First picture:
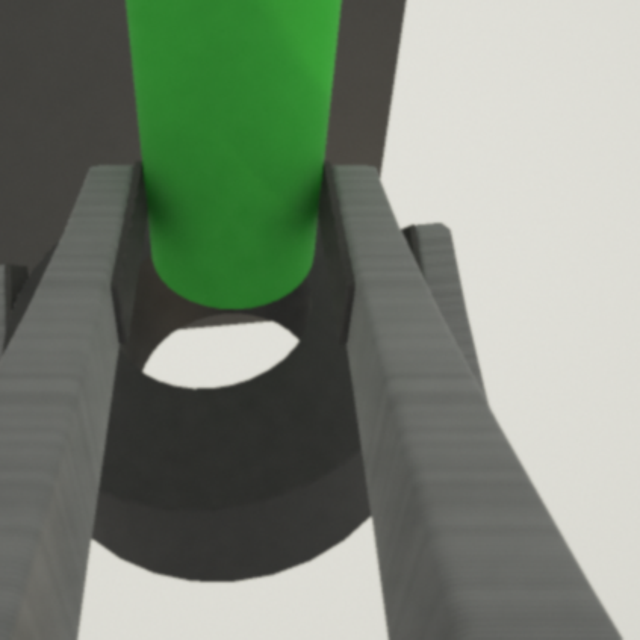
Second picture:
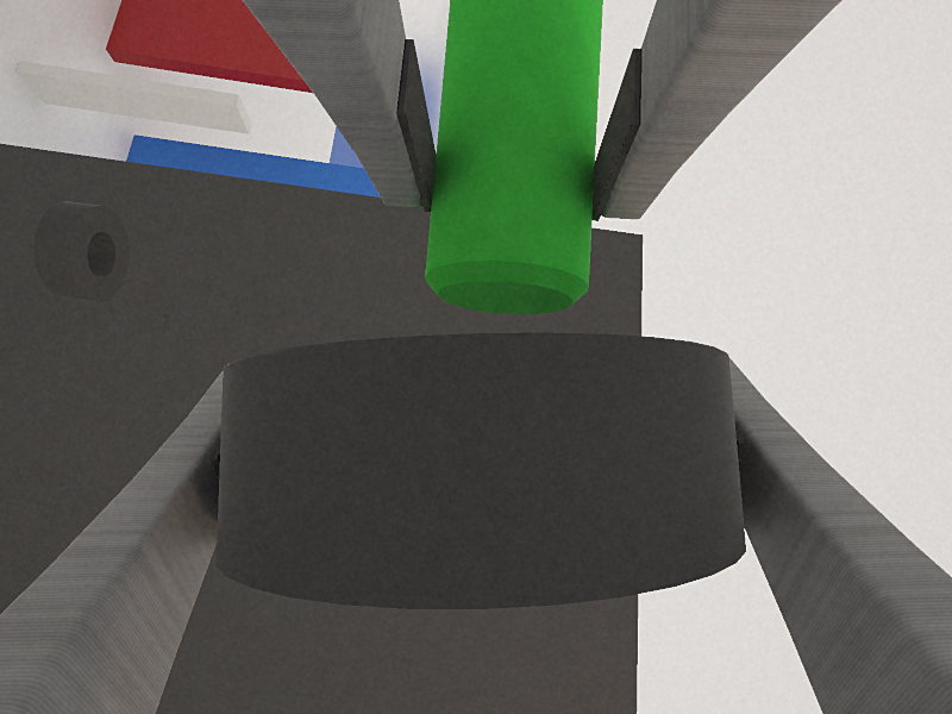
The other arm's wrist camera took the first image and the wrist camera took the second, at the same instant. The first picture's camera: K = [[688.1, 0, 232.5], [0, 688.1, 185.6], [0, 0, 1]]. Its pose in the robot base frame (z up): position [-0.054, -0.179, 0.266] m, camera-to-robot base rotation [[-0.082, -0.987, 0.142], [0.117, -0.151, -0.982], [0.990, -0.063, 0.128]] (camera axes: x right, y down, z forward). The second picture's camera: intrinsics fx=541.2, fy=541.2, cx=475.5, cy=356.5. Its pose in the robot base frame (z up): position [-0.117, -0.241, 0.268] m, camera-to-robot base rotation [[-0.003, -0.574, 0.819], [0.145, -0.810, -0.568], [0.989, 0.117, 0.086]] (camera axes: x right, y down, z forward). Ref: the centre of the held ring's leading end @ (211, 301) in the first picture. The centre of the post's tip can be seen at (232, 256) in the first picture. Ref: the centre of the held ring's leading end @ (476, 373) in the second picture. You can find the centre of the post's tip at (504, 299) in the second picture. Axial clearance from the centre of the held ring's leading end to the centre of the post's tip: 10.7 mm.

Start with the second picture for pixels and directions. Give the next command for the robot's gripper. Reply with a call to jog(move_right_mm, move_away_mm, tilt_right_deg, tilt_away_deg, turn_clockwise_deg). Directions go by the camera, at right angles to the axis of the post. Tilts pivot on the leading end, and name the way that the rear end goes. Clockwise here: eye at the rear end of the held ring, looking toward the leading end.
jog(3.3, -0.8, -6, 0, 0)
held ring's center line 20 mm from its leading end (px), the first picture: (225, 378)
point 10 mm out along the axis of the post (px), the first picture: (232, 302)
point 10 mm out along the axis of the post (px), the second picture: (500, 369)
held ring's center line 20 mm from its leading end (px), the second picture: (480, 520)
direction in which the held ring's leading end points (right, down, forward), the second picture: [-0.03, -0.99, 0.13]
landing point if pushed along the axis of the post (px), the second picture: (481, 299)
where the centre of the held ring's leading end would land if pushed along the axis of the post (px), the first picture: (210, 252)
